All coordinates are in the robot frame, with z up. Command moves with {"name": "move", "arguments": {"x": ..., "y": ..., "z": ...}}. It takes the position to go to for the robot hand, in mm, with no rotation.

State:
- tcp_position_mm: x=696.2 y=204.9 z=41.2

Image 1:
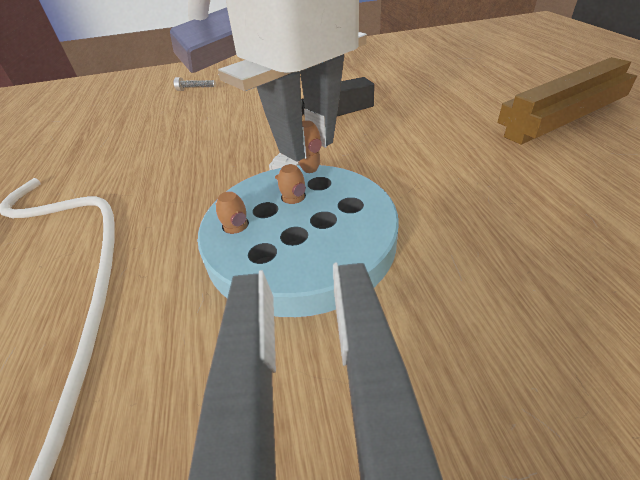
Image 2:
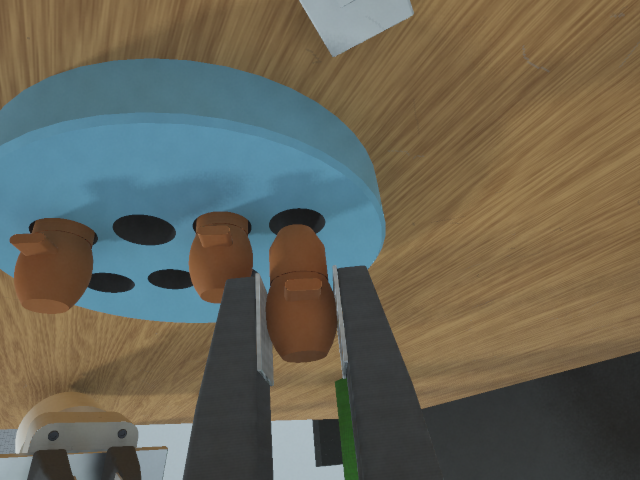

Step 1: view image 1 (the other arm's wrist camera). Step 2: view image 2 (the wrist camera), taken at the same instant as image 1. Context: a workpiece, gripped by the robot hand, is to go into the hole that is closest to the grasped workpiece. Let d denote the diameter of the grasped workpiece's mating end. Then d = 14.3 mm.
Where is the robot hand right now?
x=696.2 y=204.9 z=41.2
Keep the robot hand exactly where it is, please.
{"name": "move", "arguments": {"x": 696.2, "y": 204.9, "z": 41.2}}
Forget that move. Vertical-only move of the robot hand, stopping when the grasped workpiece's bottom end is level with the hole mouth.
{"name": "move", "arguments": {"x": 696.2, "y": 204.9, "z": 33.3}}
